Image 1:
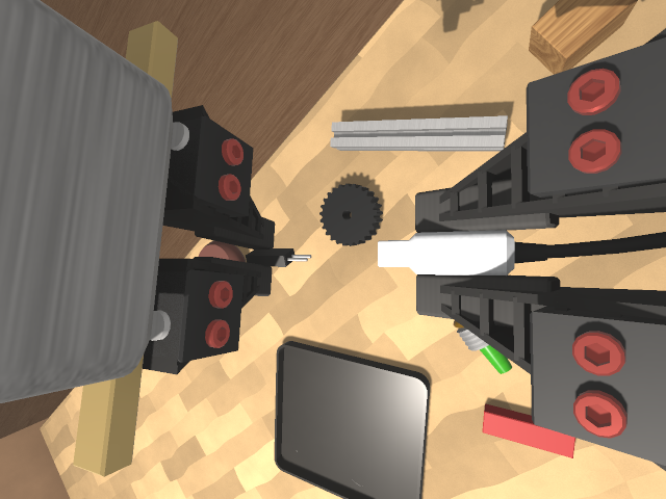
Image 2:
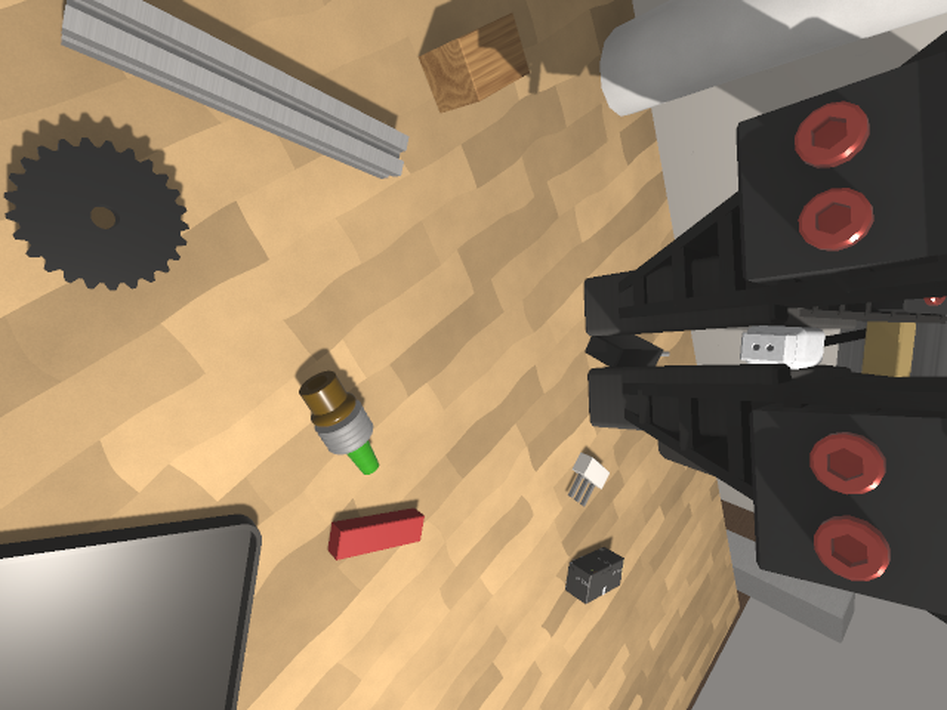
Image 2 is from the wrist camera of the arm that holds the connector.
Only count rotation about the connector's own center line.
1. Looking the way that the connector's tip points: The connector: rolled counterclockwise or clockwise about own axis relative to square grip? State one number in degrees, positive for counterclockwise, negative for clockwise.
-29
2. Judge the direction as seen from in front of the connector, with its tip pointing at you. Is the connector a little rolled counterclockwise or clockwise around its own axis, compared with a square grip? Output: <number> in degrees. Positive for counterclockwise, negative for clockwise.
29
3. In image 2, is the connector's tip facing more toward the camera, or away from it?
away
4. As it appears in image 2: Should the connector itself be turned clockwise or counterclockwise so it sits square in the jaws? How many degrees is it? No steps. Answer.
29° counterclockwise
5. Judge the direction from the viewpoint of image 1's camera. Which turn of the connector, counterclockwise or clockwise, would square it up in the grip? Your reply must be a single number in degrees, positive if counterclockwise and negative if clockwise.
-29
